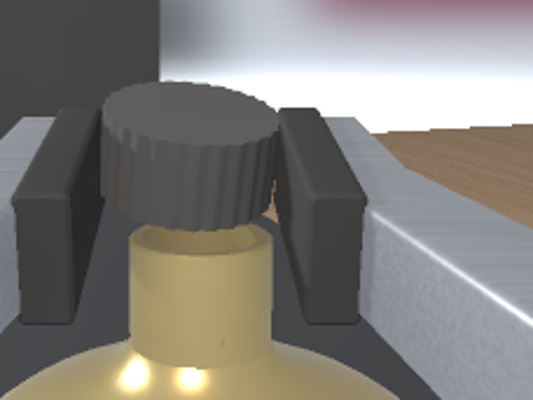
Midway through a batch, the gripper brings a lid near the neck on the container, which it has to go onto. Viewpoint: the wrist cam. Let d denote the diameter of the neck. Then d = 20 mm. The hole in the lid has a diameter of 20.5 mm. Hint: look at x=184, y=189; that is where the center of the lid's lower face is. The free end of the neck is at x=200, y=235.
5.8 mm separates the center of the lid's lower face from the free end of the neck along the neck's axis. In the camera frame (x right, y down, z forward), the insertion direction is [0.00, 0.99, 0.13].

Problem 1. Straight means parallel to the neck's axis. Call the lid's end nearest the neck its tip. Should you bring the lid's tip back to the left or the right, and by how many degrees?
The right, 5°

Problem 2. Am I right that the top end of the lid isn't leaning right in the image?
No

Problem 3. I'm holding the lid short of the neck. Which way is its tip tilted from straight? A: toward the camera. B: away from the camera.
B

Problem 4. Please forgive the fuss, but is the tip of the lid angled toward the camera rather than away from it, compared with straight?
No
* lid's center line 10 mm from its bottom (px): x=191, y=124

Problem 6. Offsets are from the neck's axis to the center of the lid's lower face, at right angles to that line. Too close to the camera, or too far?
Too far.
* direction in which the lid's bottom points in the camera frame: [-0.09, 0.93, 0.35]
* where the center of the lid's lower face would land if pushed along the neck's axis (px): x=184, y=229
